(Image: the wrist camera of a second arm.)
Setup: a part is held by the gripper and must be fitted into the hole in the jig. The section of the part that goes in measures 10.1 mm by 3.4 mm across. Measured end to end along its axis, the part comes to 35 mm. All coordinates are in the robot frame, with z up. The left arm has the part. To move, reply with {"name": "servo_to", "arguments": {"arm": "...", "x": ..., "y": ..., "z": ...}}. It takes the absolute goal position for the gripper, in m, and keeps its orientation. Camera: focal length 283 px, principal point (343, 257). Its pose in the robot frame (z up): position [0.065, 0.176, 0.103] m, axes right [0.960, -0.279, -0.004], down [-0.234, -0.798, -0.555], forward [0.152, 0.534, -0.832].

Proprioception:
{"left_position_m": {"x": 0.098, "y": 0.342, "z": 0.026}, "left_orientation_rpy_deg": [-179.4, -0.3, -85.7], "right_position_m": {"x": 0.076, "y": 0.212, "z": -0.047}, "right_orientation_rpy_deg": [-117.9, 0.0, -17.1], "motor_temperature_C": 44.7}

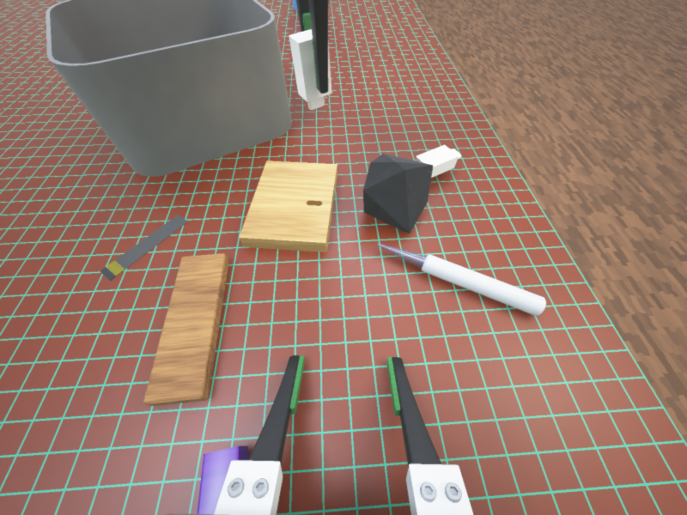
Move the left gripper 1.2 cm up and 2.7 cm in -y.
{"name": "servo_to", "arguments": {"arm": "left", "x": 0.098, "y": 0.315, "z": 0.038}}

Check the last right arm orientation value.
[-117.9, 0.0, -17.1]

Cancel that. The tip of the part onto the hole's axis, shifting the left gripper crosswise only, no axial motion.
{"name": "servo_to", "arguments": {"arm": "left", "x": 0.086, "y": 0.317, "z": 0.026}}
